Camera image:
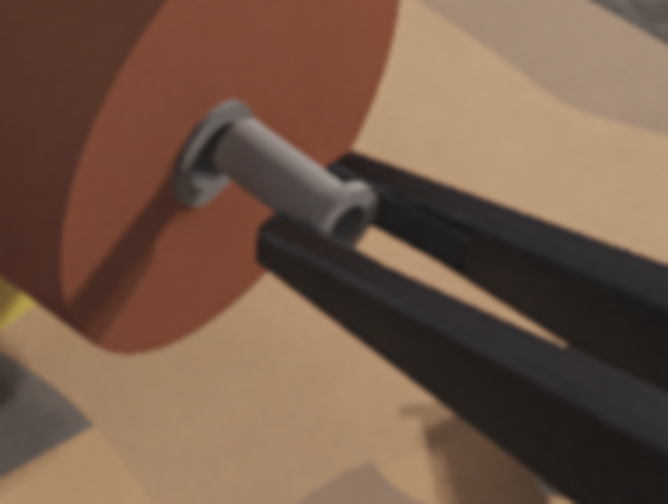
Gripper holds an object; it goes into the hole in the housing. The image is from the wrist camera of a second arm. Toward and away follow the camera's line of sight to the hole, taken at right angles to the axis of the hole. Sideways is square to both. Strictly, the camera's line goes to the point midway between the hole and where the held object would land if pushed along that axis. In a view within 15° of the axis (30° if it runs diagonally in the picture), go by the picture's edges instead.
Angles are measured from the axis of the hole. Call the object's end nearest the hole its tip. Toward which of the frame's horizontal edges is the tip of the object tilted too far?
Toward the top edge

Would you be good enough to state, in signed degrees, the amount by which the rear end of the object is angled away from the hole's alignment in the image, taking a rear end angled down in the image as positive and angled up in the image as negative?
+4°

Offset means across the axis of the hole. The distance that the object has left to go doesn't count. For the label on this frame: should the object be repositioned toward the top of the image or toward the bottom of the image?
Bottom

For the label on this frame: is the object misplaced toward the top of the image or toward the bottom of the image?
Top

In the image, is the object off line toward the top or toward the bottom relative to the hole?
Toward the top
